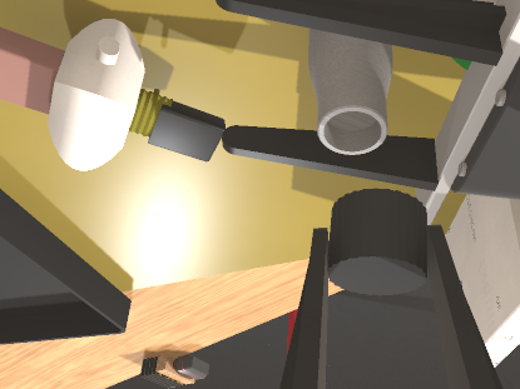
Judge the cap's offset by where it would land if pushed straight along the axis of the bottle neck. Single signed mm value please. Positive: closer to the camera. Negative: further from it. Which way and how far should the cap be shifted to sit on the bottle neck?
-1.0
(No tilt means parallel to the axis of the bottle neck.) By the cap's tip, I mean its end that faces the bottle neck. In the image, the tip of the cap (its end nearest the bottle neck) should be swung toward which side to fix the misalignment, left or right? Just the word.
left
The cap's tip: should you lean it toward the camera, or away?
away
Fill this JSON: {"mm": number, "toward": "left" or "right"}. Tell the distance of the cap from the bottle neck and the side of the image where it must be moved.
{"mm": 6.8, "toward": "left"}
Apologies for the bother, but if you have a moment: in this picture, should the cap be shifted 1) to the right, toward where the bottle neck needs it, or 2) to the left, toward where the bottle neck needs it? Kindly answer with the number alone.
2
